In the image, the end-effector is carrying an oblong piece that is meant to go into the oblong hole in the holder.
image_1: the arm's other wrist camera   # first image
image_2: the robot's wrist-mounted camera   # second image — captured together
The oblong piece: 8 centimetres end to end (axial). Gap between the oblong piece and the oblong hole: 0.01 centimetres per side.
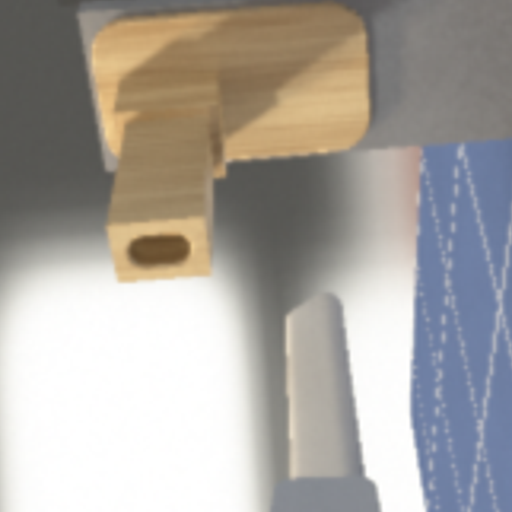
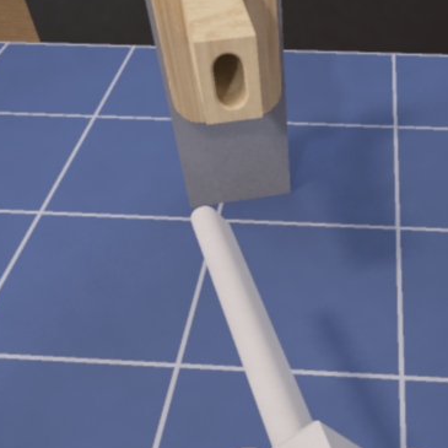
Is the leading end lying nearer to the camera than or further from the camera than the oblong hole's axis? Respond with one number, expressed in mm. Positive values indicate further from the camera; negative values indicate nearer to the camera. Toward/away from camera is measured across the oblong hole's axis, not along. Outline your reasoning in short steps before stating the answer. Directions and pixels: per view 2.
View 2: leading end at (211, 223), oblong hole at (230, 82)
View 1: leading end at (314, 315), oblong hole at (160, 251)
Let g be the gap along the axis, d the offset away from view 2's camera, and s the offset to the right in view 2
s ≈ -9.6 mm
In view 2 it looks 23.7 mm out along the axis: 0.46 g + 0.88 d + 0.08 s = 23.7
In view 1 it looks 7.5 mm out along the axis: 0.51 g - 0.24 d - 0.82 s = 7.5
Solving: g = 9.9 mm, d = 22.6 mm
So: 22.6
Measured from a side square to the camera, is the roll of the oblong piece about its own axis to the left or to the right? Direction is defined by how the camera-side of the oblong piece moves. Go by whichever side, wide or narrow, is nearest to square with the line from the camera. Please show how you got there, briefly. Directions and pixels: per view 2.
Across its leading end, its midline runs from (201, 231) to (221, 216)
Square to the camera, that would run from (198, 228) to (223, 219)
So it's rolled about 22° to the left
So: Left
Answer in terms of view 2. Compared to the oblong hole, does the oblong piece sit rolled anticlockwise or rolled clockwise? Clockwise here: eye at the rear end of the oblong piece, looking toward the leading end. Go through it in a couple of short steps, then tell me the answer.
Across its leading end, its midline runs from (201, 231) to (221, 216)
Matched to the oblong hole, that would run from (198, 226) to (223, 220)
So it's rolled about 30° anticlockwise
So: Anticlockwise
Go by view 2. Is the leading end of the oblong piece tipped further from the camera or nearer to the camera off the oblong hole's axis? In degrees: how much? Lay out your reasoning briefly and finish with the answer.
If it were straight, the oblong piece would be seen about 39° from end-on
It's seen about 39° from end-on
Its rear end leans 39 - 39 = 0°
So: 0°
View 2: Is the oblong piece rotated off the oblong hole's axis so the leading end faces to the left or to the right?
Left
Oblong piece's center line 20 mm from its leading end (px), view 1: (320, 381)
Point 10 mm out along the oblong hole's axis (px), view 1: (156, 285)
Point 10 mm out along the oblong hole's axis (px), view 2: (238, 111)
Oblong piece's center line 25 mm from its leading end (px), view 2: (244, 309)
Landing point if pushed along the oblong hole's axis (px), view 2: (205, 194)
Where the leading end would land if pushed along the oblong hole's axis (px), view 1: (310, 281)
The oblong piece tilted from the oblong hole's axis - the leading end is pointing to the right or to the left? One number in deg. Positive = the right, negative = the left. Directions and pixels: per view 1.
2
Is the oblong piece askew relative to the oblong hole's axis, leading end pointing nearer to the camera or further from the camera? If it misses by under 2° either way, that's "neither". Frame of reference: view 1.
Further
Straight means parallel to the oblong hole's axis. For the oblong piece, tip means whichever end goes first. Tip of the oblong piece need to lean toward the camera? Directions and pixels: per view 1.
Yes
